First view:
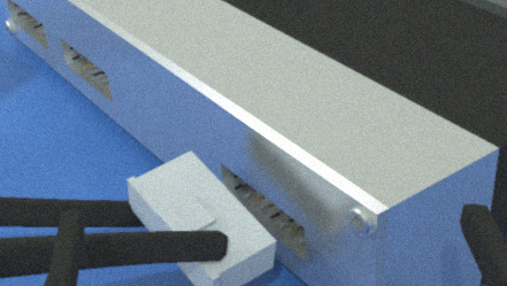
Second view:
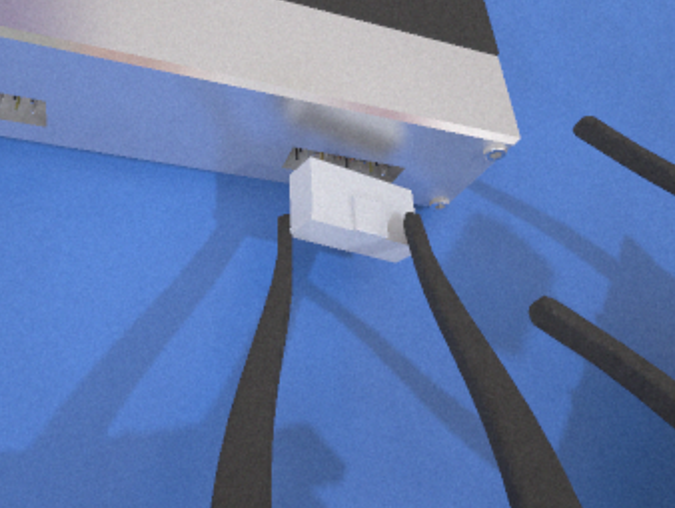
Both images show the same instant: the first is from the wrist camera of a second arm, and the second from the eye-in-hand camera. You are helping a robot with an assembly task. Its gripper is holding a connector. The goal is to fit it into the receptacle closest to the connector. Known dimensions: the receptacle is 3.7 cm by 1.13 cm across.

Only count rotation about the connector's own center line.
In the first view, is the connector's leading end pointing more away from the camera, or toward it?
away

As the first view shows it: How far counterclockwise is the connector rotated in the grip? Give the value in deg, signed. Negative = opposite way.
-32.0

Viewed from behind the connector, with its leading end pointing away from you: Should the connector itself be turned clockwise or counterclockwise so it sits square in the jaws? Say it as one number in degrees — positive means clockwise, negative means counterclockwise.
-32.0

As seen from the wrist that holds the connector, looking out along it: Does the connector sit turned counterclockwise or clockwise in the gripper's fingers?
clockwise
